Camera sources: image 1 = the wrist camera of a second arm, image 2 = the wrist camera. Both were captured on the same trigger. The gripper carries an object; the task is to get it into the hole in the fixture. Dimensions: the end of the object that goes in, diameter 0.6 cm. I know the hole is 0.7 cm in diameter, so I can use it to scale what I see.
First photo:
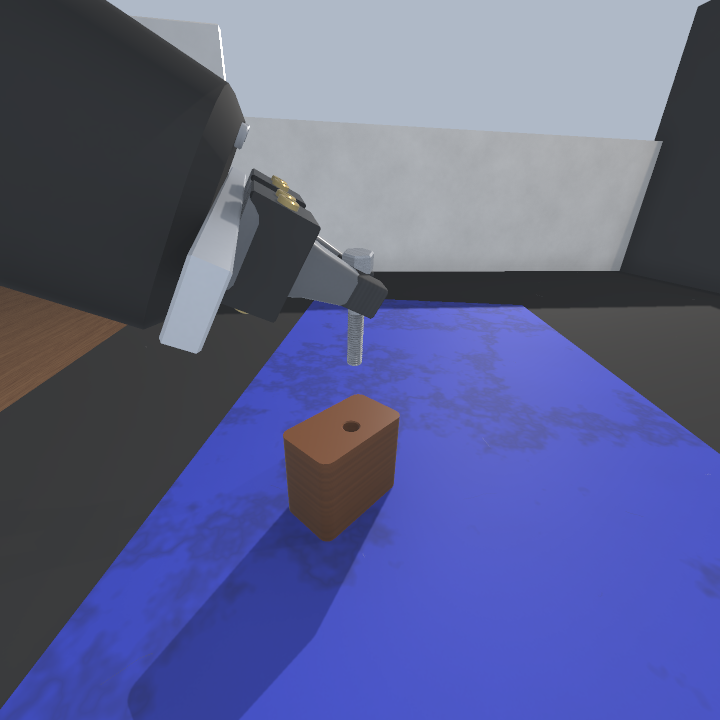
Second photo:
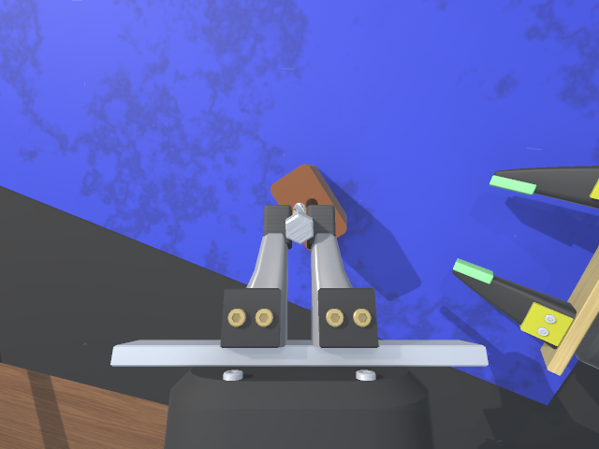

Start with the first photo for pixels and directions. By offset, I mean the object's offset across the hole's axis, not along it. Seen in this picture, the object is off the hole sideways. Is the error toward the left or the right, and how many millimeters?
Toward the right, 1 mm
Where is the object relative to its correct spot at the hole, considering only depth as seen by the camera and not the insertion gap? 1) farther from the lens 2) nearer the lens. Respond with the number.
1
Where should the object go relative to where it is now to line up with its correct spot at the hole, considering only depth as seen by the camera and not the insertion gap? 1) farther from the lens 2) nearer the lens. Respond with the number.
2
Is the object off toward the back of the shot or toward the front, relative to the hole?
Toward the back
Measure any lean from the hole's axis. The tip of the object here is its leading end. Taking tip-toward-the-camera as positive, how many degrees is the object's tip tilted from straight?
-9 degrees
